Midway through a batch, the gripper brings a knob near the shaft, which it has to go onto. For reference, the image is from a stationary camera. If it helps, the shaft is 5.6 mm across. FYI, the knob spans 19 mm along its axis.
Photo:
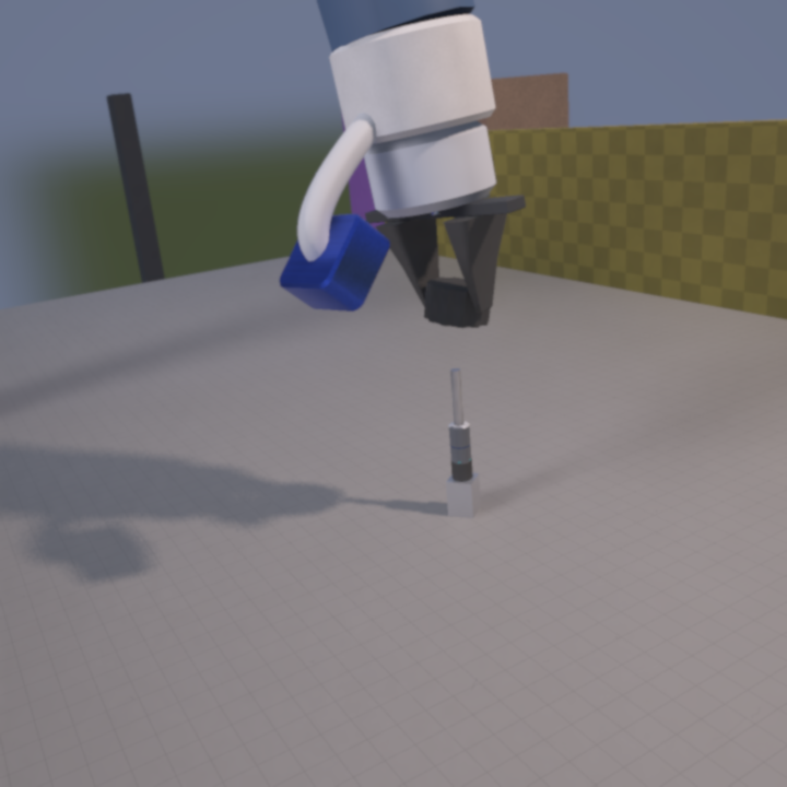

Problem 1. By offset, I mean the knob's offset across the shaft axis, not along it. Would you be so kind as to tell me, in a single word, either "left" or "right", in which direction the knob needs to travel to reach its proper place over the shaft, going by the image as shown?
left

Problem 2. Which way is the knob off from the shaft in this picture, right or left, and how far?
Right, 2.4 mm

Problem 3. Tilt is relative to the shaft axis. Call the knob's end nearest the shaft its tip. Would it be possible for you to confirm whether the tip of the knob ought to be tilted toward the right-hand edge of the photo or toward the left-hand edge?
It ought to be tilted toward the right-hand edge.

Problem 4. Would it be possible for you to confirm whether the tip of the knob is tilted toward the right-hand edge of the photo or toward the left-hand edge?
It is tilted toward the left-hand edge.

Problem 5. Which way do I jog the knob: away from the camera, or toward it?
away
